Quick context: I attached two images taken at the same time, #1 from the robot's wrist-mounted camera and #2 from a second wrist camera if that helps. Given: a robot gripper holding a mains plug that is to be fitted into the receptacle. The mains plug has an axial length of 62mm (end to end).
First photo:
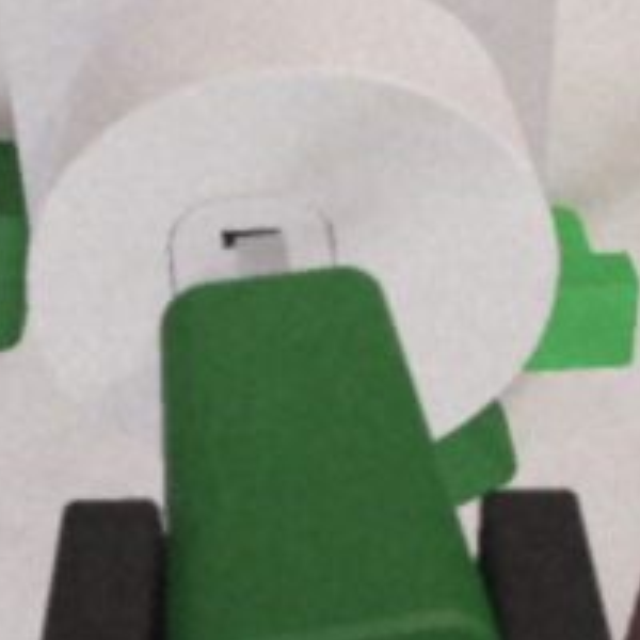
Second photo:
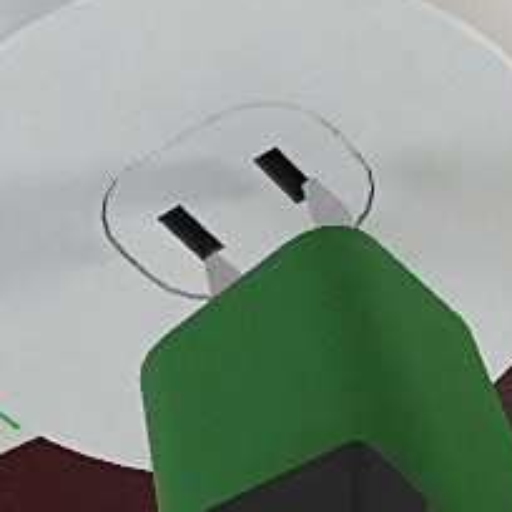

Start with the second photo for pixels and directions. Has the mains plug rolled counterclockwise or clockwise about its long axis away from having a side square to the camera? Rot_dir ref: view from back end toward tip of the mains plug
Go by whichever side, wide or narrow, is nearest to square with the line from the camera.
Counterclockwise
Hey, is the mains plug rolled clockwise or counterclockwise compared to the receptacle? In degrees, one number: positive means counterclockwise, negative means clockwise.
0
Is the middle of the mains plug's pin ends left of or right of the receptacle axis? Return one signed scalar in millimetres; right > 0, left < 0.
3.9
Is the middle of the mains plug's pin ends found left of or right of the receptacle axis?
Right
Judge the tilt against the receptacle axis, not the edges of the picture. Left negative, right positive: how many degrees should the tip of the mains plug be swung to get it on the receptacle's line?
11°
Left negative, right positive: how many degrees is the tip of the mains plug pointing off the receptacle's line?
-11°
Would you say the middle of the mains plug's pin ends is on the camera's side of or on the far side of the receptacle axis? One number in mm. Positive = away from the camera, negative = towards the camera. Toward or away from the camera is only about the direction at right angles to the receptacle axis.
-1.3
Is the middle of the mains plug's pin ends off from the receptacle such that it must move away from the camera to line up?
Yes
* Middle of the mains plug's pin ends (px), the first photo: [262, 281]
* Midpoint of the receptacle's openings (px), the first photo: [253, 274]
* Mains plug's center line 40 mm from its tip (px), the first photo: [305, 536]
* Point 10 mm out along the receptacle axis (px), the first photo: [254, 333]
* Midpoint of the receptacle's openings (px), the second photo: [238, 204]
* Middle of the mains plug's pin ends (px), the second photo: [275, 231]
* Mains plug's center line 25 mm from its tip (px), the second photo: [333, 439]
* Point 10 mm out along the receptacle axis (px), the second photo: [237, 279]
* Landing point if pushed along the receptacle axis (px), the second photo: [275, 194]
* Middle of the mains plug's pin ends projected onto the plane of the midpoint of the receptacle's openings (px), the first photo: [261, 252]
